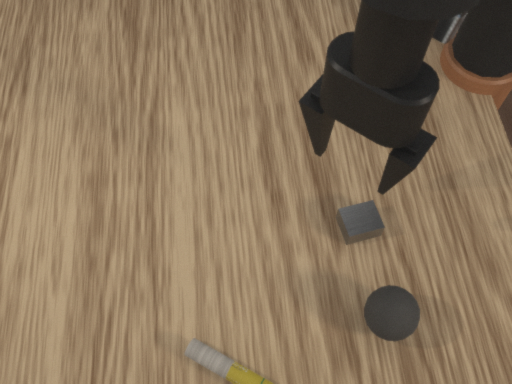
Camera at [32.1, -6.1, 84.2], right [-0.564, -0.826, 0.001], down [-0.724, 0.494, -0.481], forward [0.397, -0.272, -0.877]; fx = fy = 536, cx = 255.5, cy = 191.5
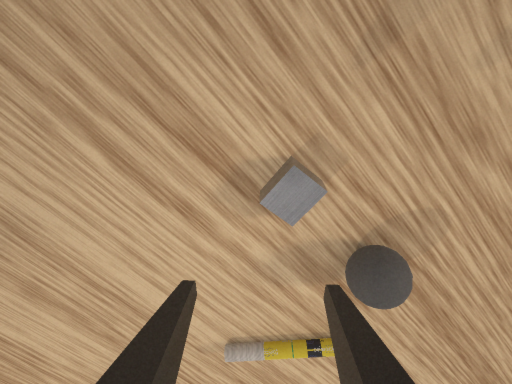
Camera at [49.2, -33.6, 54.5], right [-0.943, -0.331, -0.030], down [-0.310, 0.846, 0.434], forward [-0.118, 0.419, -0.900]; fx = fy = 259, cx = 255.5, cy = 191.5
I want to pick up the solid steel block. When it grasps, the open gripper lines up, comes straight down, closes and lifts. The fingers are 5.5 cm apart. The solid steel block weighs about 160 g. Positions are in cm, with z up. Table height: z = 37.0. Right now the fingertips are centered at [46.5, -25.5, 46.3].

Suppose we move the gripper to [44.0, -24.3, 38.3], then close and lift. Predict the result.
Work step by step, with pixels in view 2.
Open fingertips: [251, 223] and [325, 225]
Their height above the table: 1.3 cm
Way in: clear.
The fingers overlap it by 0.7 cm from their tips.
They only catch its edge, so the first finger pushes it aside.
Answer: A finger catches its edge, and pushes it aside.

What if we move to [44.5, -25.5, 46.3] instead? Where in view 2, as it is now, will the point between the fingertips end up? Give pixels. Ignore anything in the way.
[302, 300]

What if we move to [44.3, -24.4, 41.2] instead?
[287, 247]

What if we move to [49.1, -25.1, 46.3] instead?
[199, 278]

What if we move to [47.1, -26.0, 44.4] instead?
[252, 247]

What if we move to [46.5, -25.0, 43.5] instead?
[258, 253]

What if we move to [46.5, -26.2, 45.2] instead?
[265, 258]

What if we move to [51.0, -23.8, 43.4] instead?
[171, 245]

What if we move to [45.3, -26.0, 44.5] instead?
[287, 258]
